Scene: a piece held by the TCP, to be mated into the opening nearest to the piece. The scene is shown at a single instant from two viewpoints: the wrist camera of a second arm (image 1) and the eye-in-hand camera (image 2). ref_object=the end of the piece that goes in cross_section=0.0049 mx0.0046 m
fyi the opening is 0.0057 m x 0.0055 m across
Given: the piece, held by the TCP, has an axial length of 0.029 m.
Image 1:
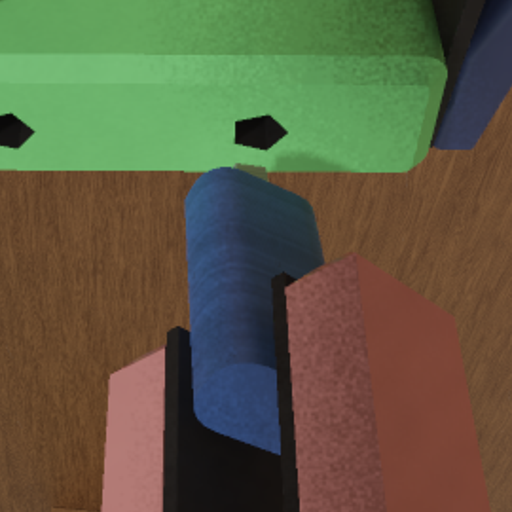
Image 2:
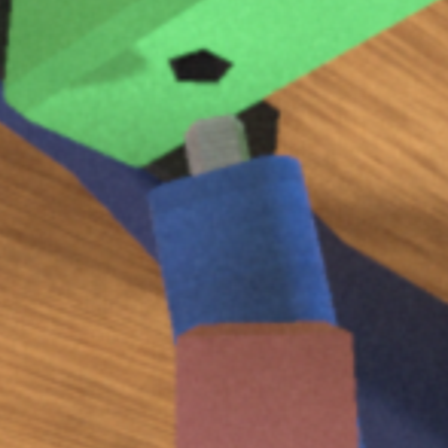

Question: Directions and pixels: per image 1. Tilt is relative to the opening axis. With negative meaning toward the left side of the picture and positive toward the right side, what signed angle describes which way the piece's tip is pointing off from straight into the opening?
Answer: -3°
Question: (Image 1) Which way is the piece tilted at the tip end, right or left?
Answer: Left
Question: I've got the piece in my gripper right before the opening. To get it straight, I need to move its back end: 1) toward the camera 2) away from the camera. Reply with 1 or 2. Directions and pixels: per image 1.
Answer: 2
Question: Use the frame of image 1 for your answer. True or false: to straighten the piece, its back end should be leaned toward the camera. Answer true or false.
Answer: false
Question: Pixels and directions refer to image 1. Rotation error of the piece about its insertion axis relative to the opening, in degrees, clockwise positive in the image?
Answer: +29
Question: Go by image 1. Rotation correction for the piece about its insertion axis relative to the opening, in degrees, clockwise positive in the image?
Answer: -29
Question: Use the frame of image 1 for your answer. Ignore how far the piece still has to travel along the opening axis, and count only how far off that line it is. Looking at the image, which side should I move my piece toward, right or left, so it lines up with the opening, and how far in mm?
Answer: Right, 1.5 mm
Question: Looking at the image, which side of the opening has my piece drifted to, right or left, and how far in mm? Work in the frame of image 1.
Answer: Left, 1.5 mm
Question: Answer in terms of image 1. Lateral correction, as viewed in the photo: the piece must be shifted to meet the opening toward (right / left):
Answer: Right
